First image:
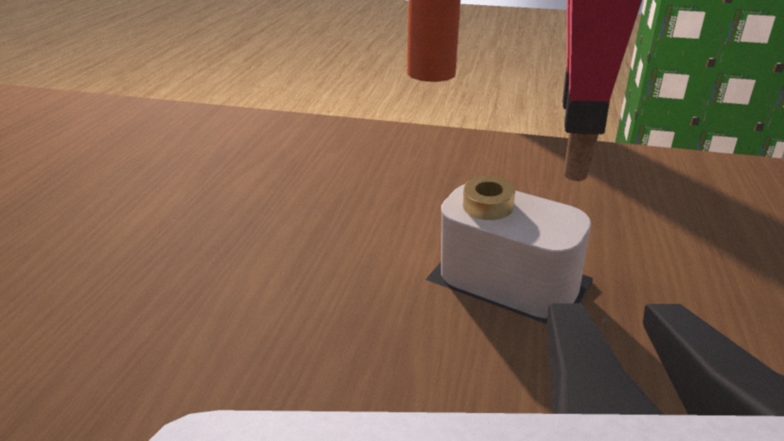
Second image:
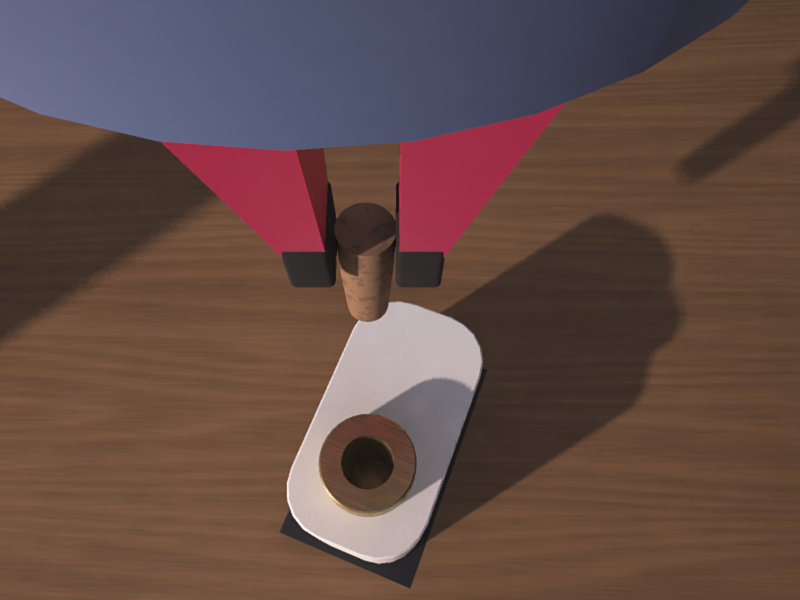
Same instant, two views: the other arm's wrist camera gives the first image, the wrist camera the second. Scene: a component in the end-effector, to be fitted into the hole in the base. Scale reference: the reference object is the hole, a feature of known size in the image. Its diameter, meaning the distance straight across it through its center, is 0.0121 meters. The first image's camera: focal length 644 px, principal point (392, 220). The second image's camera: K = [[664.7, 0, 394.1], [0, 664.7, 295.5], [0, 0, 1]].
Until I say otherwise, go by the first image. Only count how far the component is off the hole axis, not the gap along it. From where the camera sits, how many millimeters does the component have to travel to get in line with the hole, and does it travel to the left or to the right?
35 mm, to the left
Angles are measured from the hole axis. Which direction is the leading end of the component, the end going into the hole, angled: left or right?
left
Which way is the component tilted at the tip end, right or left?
Left
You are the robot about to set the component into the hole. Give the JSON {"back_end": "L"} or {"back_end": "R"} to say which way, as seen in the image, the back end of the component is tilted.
{"back_end": "R"}
